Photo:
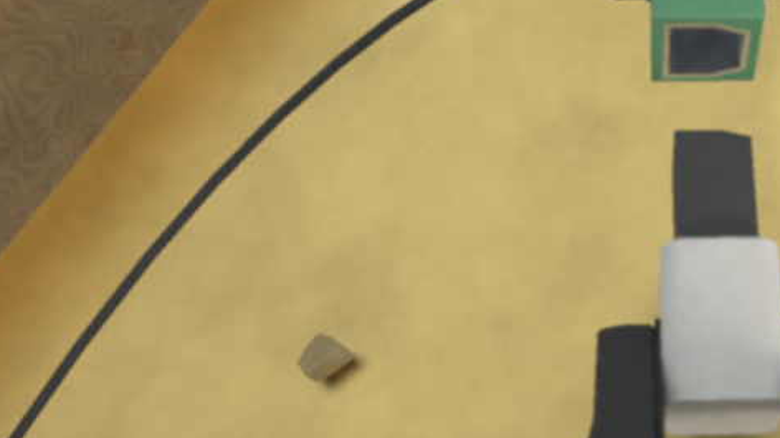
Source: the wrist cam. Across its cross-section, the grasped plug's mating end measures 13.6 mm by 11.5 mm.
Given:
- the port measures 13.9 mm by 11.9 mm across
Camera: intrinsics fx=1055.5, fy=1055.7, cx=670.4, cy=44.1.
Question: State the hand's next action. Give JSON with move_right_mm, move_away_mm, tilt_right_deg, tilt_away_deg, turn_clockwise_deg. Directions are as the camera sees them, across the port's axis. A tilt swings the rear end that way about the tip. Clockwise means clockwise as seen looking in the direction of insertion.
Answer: {"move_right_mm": 0.0, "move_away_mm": 0.0, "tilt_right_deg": 0, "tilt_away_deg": 0, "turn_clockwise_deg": 0}
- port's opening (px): (705, 51)
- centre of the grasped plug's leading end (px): (710, 150)
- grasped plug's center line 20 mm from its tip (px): (717, 277)
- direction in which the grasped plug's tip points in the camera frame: [-0.02, -0.84, 0.55]
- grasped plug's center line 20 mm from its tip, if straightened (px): (717, 277)
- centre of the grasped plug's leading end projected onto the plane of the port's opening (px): (705, 51)
